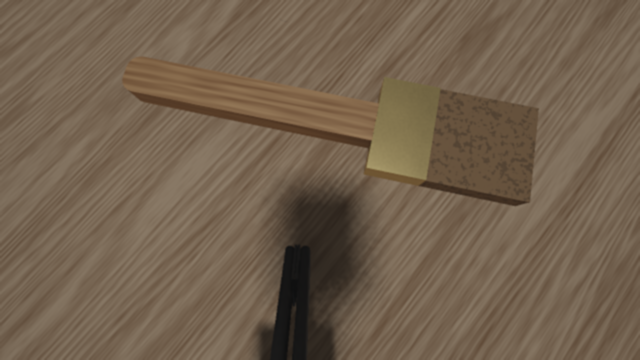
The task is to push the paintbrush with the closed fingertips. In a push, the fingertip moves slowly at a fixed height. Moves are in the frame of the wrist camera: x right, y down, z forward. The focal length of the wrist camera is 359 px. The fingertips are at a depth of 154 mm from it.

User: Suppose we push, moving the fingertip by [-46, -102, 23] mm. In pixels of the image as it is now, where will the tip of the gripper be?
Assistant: [207, 40]

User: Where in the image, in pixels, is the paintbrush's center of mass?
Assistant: [363, 124]

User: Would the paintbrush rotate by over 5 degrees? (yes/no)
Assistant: yes

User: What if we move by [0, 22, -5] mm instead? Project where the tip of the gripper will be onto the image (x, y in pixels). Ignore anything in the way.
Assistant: [297, 313]

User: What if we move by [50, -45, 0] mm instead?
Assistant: [415, 153]
